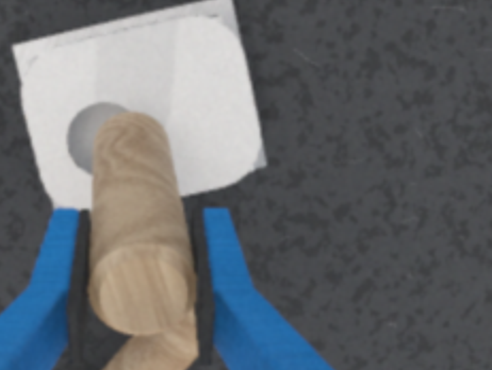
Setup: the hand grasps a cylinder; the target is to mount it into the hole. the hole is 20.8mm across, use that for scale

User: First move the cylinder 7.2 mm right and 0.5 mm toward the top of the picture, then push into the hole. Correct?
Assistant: Not yet. That move goes the wrong way. Tilt the cylinder's back end 2 deg left and 12 deg toward the top of the picture, pivoting on its tip. Move the cylinder 7.2 mm left and 0.5 mm toward the top of the picture. Then slide it straight in.
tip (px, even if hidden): (131, 144)
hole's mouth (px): (104, 140)
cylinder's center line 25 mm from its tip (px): (134, 184)
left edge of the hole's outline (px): (66, 140)
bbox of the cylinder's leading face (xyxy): [101, 116, 161, 172]
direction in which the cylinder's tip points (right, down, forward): [-0.02, -0.43, 0.90]

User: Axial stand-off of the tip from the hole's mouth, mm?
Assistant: Unclear when looking along the axis: probably 0 to 22 mm. A side view would help.
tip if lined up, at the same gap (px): (104, 142)
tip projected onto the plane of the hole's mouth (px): (131, 142)
